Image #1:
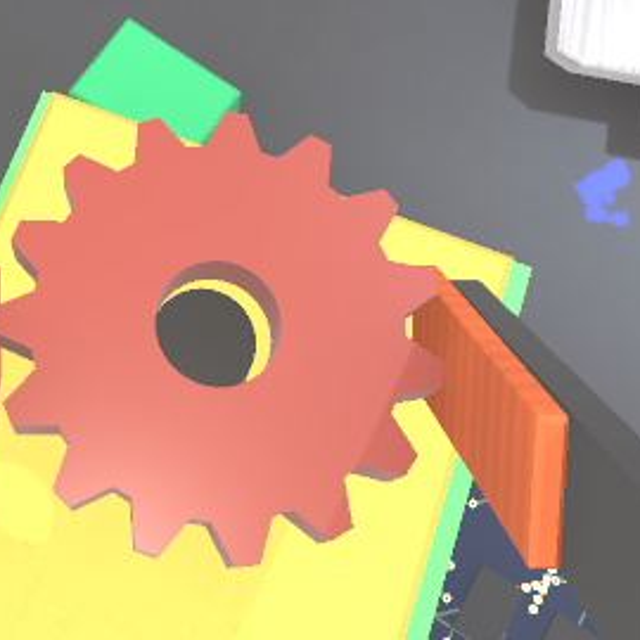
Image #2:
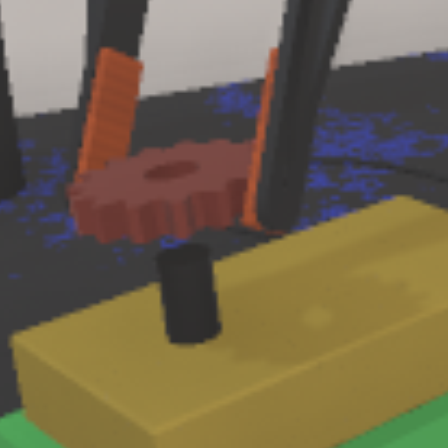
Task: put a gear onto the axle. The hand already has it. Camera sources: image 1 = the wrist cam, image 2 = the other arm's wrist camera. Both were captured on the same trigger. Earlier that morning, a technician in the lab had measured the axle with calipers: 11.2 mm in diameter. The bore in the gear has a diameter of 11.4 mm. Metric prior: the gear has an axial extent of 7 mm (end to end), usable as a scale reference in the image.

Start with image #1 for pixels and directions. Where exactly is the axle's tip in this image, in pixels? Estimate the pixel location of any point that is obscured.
x=202, y=341
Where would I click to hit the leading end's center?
x=211, y=338
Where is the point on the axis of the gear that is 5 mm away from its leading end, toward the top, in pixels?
x=215, y=328
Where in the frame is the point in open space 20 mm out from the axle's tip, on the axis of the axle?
x=207, y=302
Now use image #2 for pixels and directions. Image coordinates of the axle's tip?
x=182, y=254
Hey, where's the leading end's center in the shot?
x=178, y=205
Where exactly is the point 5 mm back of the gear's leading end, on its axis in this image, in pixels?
x=173, y=182
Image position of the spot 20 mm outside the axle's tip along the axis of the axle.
x=169, y=160
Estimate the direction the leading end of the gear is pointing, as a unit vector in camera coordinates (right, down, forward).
[0.11, 0.95, 0.30]
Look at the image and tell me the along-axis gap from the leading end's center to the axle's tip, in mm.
10
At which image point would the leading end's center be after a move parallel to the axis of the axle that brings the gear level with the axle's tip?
x=184, y=251
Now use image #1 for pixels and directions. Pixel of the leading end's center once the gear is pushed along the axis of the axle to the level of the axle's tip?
x=208, y=355
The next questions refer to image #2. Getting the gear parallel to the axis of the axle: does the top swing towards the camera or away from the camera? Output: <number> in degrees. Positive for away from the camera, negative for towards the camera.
-1
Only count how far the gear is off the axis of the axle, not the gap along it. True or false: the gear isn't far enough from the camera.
False
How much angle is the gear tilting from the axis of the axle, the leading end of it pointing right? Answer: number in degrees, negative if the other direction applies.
3
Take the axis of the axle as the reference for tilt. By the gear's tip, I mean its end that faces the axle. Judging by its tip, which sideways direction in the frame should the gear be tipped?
Left
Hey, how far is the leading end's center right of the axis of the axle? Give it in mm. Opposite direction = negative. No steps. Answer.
0
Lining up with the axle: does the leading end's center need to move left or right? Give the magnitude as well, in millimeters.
0 mm
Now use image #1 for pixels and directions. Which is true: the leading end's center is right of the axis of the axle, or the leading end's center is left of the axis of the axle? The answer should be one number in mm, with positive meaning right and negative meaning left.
1
